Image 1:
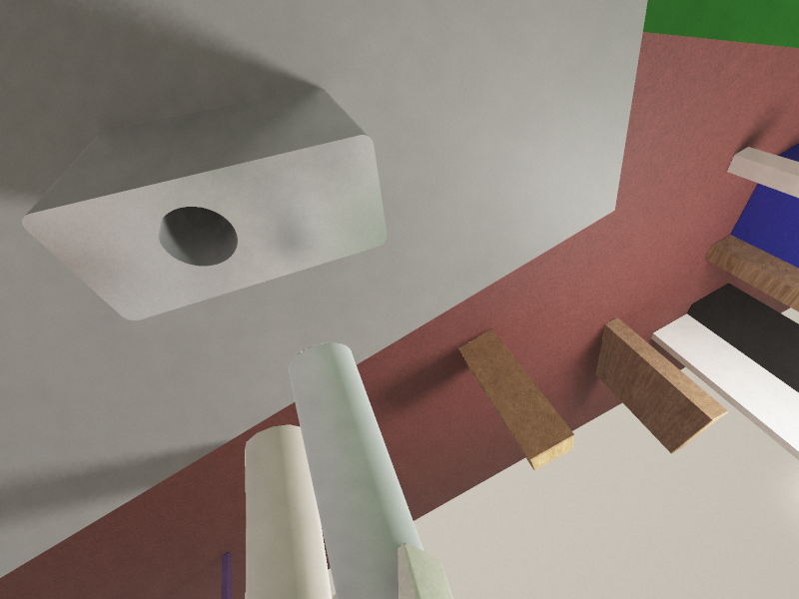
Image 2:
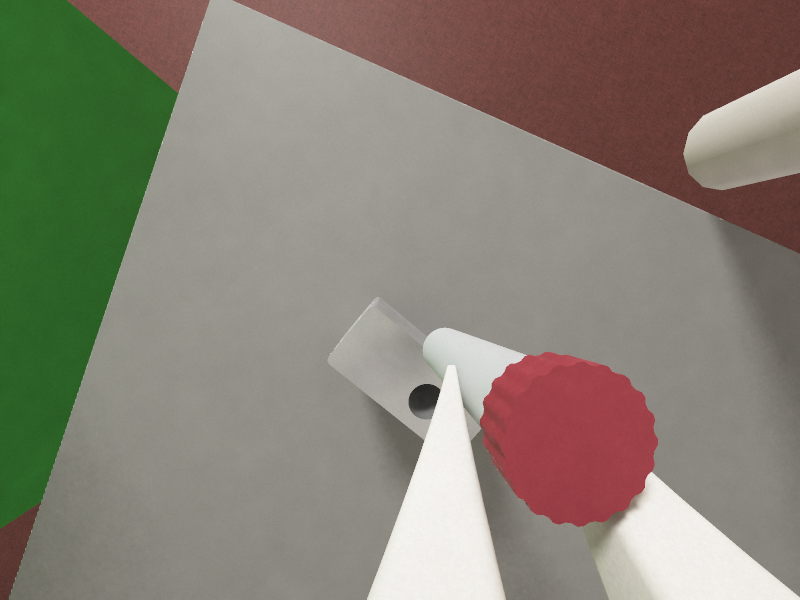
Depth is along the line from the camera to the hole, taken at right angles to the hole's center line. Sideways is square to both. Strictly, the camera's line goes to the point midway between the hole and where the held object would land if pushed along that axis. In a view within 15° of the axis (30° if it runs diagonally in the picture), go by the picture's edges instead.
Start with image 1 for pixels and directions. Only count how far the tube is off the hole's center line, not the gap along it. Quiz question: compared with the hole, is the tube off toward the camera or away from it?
Away from it
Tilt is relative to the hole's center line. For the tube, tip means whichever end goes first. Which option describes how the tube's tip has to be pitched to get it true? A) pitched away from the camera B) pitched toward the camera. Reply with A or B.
A
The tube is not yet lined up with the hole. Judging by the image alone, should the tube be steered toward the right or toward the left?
Toward the left
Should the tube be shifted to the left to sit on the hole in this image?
Yes
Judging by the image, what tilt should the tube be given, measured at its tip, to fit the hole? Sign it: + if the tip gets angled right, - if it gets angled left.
3°
